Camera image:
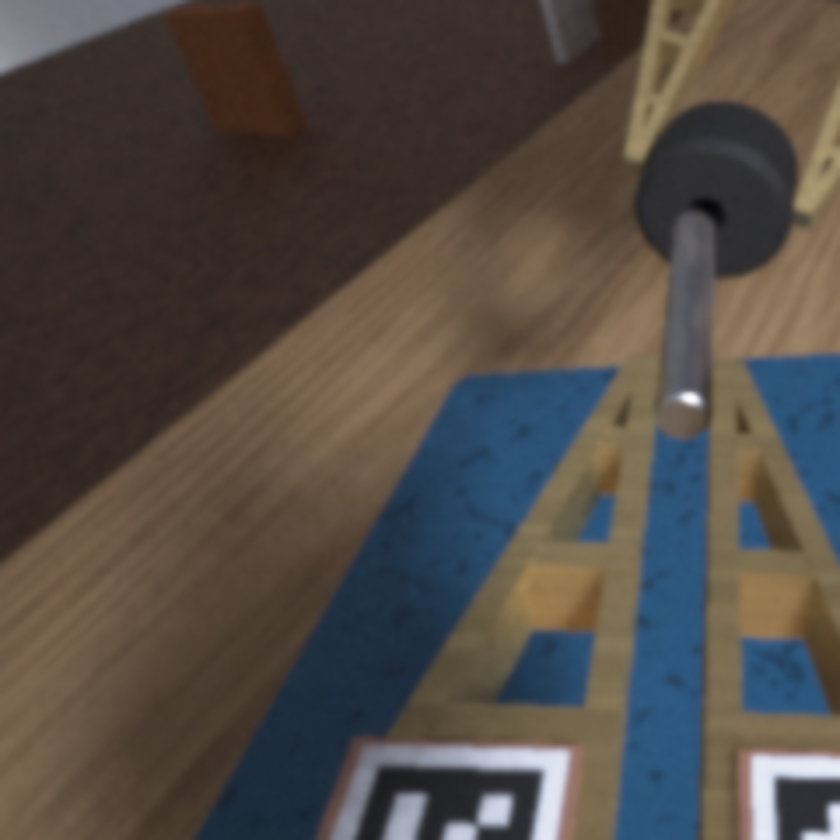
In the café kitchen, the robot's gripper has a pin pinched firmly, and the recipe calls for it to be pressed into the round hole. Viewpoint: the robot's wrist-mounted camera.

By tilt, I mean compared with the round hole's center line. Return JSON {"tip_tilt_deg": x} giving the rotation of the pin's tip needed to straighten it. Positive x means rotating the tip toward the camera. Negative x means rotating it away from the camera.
{"tip_tilt_deg": 4}
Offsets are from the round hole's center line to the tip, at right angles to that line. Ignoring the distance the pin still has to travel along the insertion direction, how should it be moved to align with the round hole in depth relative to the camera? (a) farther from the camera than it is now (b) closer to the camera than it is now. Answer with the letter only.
a
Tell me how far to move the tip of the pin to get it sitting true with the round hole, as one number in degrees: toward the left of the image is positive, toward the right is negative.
-6°
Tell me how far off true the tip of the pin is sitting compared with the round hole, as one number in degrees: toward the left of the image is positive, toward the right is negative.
6°
